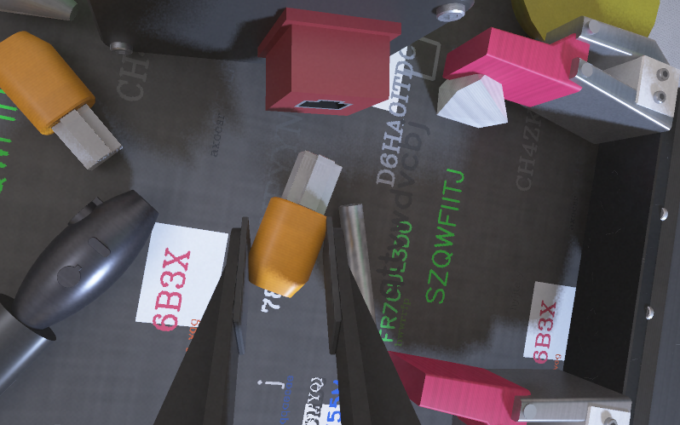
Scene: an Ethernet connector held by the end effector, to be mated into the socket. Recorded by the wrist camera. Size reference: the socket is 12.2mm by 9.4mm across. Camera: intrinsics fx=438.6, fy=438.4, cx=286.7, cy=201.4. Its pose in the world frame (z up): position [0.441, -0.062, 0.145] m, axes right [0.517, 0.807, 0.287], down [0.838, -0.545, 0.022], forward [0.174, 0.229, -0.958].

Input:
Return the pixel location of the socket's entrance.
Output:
(323, 105)

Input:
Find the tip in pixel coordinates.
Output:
(320, 159)

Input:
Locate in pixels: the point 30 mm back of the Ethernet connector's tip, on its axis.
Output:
(282, 257)

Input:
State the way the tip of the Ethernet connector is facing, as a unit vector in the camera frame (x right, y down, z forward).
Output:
[0.37, -0.93, 0.08]

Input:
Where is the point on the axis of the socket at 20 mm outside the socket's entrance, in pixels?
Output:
(322, 178)

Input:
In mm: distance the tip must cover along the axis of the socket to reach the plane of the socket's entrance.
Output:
14.5 mm

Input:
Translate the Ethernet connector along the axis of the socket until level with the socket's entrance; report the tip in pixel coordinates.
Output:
(321, 108)

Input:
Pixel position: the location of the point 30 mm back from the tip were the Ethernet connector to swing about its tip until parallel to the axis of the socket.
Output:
(319, 264)

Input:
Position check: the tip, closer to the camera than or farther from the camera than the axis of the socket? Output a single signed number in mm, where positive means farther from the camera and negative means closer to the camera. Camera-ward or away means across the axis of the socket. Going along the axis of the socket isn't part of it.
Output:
+4.1

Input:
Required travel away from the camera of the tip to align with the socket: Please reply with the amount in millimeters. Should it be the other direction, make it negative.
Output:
-4.1

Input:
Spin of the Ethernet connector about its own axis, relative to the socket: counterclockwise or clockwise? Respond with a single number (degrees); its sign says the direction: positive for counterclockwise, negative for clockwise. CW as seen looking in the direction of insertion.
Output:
+2

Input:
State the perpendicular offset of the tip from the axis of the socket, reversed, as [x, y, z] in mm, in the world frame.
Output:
[-0.5, -0.8, 4.0]

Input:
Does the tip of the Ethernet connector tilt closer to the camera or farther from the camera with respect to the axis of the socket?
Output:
Farther

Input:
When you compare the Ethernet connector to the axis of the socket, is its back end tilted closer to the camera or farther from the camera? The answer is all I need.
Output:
Closer

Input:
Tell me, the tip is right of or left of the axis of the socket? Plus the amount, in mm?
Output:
Left, 0.5 mm

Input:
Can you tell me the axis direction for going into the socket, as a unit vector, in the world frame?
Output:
[-0.84, 0.55, 0.00]

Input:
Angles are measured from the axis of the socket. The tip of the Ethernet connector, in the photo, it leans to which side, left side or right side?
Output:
right
